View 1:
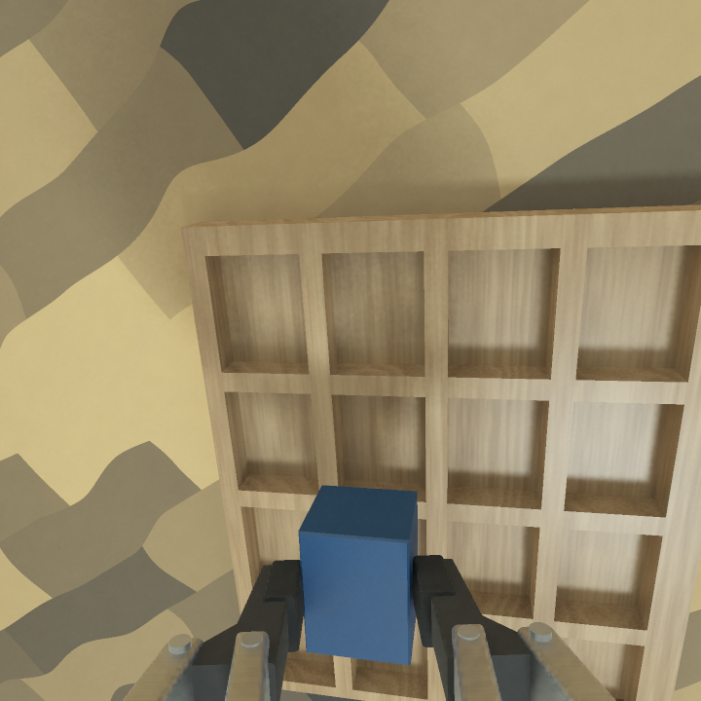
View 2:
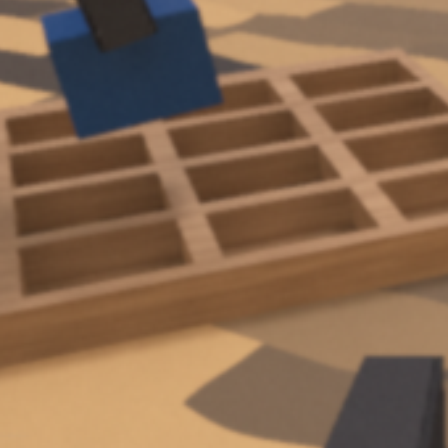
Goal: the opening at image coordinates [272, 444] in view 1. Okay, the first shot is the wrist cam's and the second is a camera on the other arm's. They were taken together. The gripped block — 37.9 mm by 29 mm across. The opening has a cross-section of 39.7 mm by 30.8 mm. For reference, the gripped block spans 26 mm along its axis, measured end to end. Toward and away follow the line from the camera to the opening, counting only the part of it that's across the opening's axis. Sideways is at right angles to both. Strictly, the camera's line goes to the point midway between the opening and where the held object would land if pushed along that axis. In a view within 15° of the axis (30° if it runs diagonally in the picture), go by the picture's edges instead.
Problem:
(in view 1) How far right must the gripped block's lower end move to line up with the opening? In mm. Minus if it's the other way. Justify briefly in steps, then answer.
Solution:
Leading end at x=370, y=542, opening at x=272, y=444
Gap along the axis ≈ 24.4 mm
Pushed straight in, it lands at x=381, y=496
Its miss has a component of 120.2 px right
Scale that way ≈ 2.86 px/mm
Offset = 120.2 / 2.86 = 42.0 mm
Answer: -42.0
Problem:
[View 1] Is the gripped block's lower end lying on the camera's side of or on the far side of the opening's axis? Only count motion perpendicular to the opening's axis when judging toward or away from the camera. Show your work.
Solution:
View 1: leading end at x=370, y=542, opening at x=272, y=444
View 2: leading end at x=145, y=106, opening at x=103, y=255
Let g be the gap along the axis, d the offset away from view 1's camera, and s the offset to the right in view 1
s ≈ 42.1 mm
In view 1 it looks 9.6 mm out along the axis: 0.57 g + 0.8 d - 0.15 s = 9.6
In view 2 it looks 37.1 mm out along the axis: 0.92 g - 0.15 d + 0.36 s = 37.1
Solving: g = 24.3 mm, d = 2.6 mm
Answer: Far side
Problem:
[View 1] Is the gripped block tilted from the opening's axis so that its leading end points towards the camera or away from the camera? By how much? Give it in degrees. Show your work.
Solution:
If it were straight, the gripped block would be seen about 40° from end-on
It's seen about 35° from end-on
Its rear end leans 40 - 35 = 5° towards the camera, so its leading end points away from the camera
Answer: 5° away
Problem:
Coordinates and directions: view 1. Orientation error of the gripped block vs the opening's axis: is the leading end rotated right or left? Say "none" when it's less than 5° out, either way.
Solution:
none
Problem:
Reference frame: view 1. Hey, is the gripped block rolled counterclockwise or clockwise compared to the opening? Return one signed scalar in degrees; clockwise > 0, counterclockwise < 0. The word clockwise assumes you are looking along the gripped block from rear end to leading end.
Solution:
0
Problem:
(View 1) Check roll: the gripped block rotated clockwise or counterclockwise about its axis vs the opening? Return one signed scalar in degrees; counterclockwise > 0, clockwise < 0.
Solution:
0
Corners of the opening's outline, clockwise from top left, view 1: x=224, y=391, x=310, y=394, x=319, y=495, x=238, y=490
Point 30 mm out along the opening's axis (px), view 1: x=241, y=494
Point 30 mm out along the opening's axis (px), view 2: x=79, y=140
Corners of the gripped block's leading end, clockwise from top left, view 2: x=72, y=108, x=204, y=75, x=221, y=104, x=80, y=140
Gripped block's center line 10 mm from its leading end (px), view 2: x=135, y=71
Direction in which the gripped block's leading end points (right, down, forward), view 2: [0.14, 0.87, 0.48]
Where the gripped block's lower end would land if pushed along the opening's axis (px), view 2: x=161, y=190
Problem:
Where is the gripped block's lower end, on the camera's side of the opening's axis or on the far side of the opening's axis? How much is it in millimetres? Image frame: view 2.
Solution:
38.4 mm to the far side
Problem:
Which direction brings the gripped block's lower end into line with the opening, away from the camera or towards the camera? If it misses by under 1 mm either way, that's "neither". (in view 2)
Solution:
Towards
